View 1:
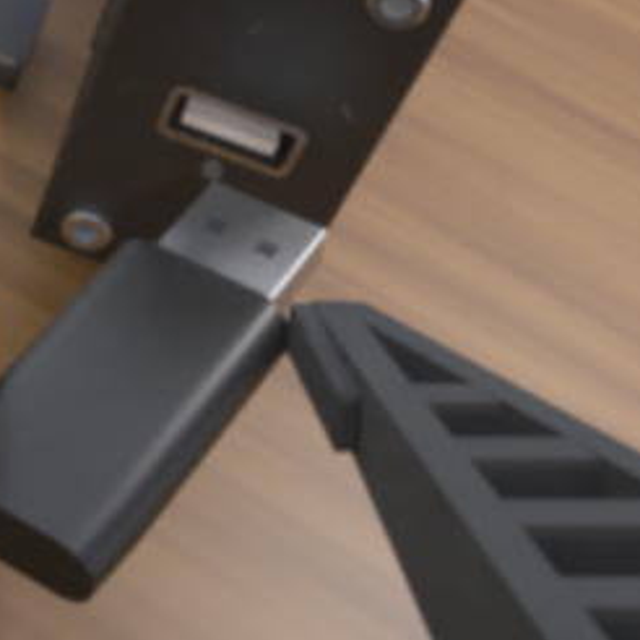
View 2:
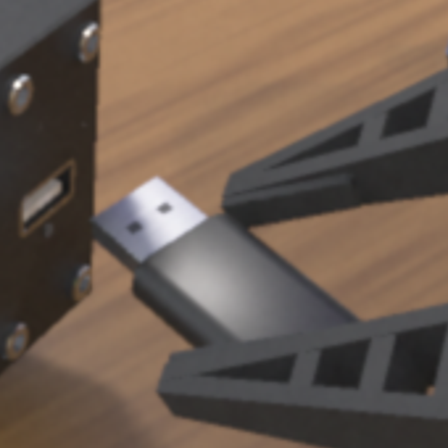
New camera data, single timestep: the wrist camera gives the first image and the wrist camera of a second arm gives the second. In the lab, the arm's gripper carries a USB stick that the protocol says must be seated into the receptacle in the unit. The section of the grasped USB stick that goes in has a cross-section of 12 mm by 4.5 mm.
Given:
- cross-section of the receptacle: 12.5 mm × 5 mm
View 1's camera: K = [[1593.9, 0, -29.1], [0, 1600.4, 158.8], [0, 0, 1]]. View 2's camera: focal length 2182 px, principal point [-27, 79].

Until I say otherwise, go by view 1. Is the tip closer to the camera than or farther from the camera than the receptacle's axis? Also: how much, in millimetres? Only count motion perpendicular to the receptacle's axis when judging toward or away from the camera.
Farther, 2.3 mm
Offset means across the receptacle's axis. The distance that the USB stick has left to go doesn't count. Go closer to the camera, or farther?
Closer.
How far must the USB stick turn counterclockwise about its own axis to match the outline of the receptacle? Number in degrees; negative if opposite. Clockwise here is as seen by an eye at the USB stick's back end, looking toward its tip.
-15
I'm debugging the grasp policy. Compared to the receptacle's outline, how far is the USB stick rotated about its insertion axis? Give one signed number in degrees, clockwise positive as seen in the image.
-15°
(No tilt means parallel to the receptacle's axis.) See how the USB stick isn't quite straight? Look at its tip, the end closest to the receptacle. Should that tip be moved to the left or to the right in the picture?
Left
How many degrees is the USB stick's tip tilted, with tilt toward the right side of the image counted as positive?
21°
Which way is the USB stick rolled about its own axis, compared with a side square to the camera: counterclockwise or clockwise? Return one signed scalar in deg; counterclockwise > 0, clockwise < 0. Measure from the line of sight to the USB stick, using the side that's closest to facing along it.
22
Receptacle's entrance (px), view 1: [230, 132]
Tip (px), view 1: [267, 221]
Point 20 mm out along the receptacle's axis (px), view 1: [200, 269]
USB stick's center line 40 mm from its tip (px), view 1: [31, 497]
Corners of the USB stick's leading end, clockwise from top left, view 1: [214, 179], [328, 229], [321, 264], [209, 214]
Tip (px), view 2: [125, 207]
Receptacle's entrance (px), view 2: [47, 197]
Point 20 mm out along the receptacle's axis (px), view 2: [172, 243]
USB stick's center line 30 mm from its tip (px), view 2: [268, 327]
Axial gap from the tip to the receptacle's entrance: 9.3 mm
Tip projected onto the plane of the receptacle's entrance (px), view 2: [68, 187]
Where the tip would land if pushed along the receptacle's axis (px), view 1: [278, 159]
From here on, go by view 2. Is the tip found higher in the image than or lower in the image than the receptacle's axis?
Higher
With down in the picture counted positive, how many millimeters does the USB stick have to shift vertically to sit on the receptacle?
2.4 mm
